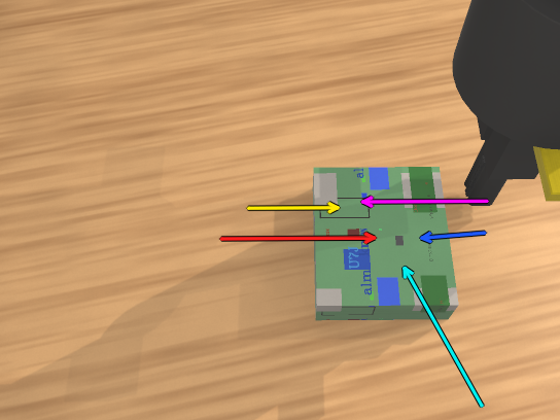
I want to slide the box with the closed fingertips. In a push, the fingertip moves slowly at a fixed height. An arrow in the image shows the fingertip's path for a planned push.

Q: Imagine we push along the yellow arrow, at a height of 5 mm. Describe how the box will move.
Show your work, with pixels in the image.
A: The push goes from (248, 208) to (337, 207).
In the image, it goes mostly right.
The center of mass is at (379, 241). Projected to the push's height, it's at (377, 246).
The push's line passes above the center of mass.
Pushing right, above the center of mass, turns it clockwise.
Answer: It slides, and turns clockwise by about 15° (seen from above).
